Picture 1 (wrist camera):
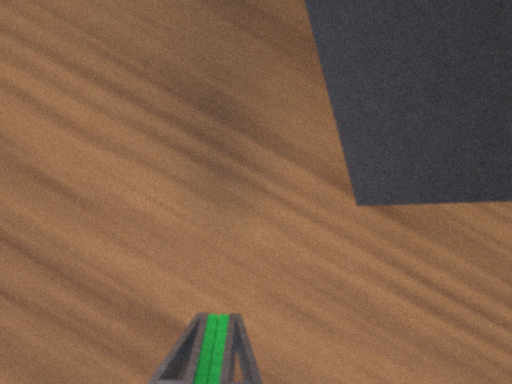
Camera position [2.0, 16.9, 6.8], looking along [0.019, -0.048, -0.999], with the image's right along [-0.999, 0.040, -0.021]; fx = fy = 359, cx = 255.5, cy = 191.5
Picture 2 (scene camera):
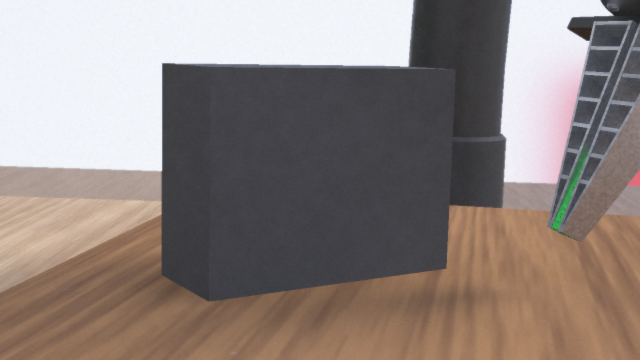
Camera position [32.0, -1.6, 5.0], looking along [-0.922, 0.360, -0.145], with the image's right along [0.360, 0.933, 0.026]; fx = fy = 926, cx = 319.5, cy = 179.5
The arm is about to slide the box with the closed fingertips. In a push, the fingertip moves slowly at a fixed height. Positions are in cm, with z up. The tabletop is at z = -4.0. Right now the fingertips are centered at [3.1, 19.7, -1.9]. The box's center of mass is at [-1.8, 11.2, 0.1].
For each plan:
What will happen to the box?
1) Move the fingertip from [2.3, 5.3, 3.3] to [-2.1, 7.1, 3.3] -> It slides, and turns clockwise by about 30° (seen from above).
